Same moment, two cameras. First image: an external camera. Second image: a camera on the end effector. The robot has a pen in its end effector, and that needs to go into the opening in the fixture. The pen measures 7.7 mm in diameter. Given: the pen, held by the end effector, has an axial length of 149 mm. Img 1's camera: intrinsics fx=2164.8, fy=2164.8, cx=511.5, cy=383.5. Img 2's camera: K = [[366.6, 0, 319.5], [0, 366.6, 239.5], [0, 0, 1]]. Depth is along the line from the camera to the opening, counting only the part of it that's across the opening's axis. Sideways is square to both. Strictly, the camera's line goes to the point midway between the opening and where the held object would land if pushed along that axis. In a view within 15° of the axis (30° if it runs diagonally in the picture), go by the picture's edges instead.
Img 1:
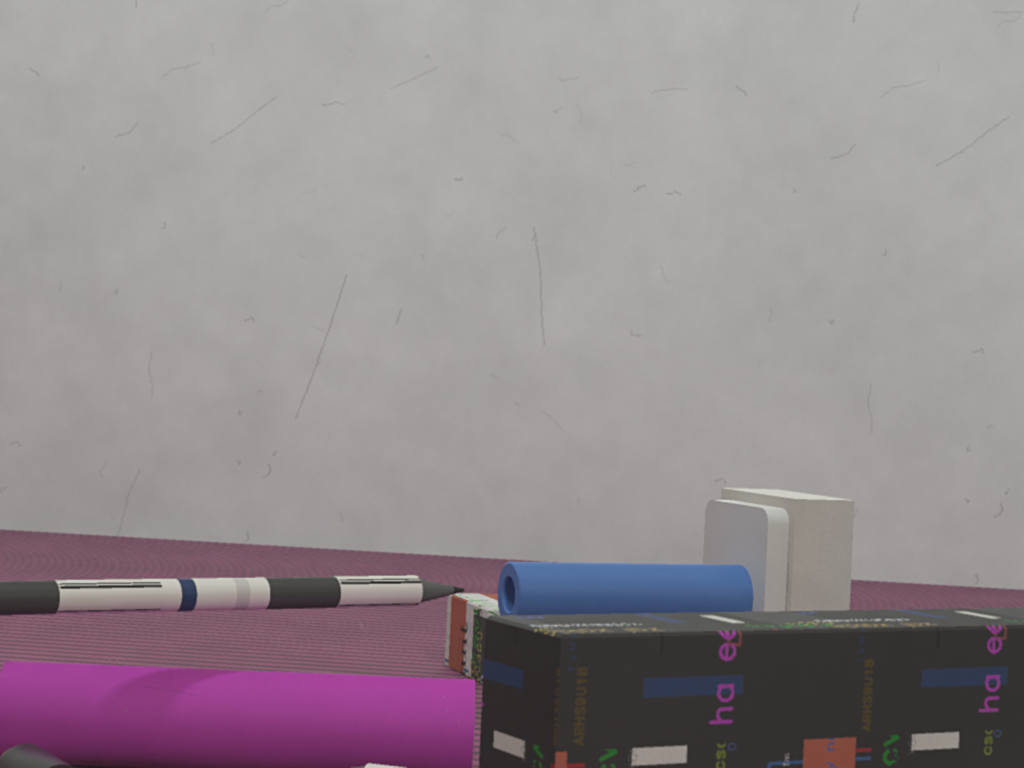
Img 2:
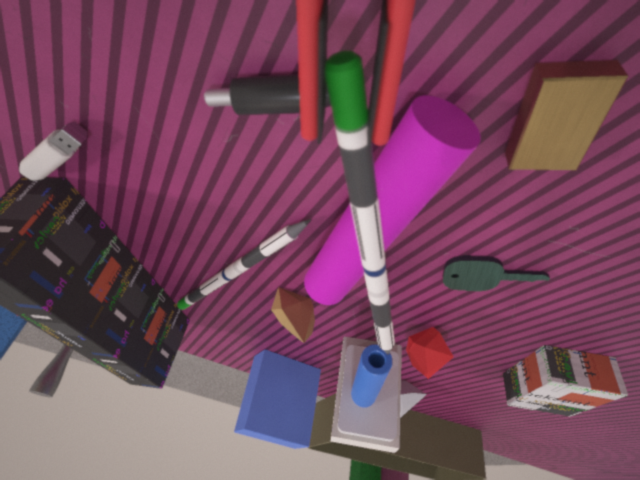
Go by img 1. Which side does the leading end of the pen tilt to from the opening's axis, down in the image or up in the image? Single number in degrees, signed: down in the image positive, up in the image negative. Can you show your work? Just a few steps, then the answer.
Leading end at (463, 590)
50 mm back along its center line: (289, 593)
If it were straight, that would be at (273, 588)
The difference has a component of 4.5 px down in the image
At about 4.09 px/mm, that's 4.5 / 4.09 = 1.1 mm
Its rear end leans asin(1.1 / 50) = 1° that way, so its leading end points up in the image
Answer: -1

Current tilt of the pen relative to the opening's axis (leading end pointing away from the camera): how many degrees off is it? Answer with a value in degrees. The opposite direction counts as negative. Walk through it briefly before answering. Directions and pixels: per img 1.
If it were straight, the pen would be seen about 70° from end-on
It's seen about 58° from end-on
Its rear end leans 70 - 58 = 12° towards the camera, so its leading end points away from the camera
Answer: +12

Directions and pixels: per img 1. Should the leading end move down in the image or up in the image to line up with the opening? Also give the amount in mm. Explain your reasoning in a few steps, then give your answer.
Leading end at (463, 590), opening at (508, 594)
Gap along the axis ≈ 10.7 mm
Pushed straight in, it lands at (502, 590)
Its miss has a component of 4.0 px up in the image
Scale that way ≈ 3.91 px/mm
Offset = 4.0 / 3.91 = 1.0 mm
Answer: Down, 1.0 mm

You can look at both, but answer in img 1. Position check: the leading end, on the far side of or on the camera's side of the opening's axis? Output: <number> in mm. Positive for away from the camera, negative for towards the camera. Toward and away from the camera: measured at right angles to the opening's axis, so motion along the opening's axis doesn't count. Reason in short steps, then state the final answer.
Img 1: leading end at (463, 590), opening at (508, 594)
Img 2: leading end at (388, 354), opening at (376, 359)
Let g be the gap along the axis, d the offset away from img 1's camera, and s the offset downward in img 1
s ≈ -1.0 mm
In img 1 it looks 11.4 mm out along the axis: 0.93 g + 0.36 d = 11.4
In img 2 it looks 4.2 mm across the axis (right is positive): 0.92 d - 0.38 s = 4.2
Solving: g = 10.7 mm, d = 4.2 mm
Answer: +4.2
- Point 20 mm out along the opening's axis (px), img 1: (434, 593)
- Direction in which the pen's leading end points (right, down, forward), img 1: [0.84, 0.04, 0.55]
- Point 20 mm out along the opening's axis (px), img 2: (382, 344)
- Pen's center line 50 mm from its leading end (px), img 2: (380, 305)
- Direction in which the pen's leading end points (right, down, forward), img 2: [0.20, 0.62, 0.75]
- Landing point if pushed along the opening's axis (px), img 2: (384, 361)

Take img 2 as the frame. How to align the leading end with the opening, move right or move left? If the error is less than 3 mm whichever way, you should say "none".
Left

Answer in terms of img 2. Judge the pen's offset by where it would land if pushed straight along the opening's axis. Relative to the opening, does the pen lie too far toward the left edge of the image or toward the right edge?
It lies too far toward the right edge.
